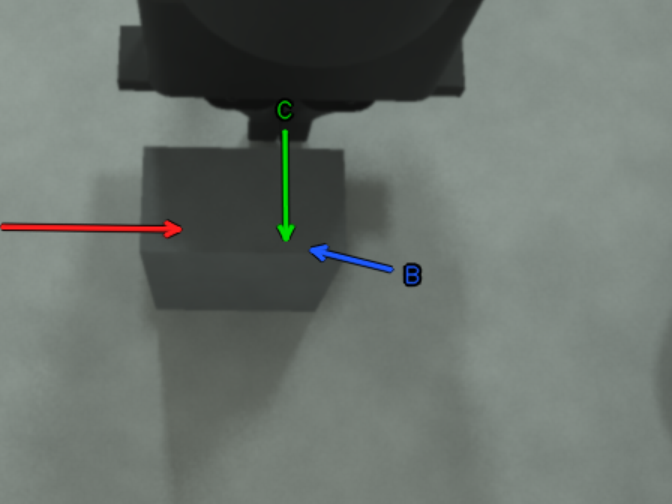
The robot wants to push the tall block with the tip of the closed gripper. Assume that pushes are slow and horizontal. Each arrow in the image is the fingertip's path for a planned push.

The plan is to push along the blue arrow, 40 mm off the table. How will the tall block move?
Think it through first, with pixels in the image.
The push goes from [390, 269] to [312, 250].
In the image, it goes mostly left.
The center of mass is at [239, 238]. Projected to the push's height, it's at [239, 233].
The push's line passes through the center of mass.
Pushing left, through the center of mass, slides it with almost no turn.
Answer: It slides along with almost no turn.
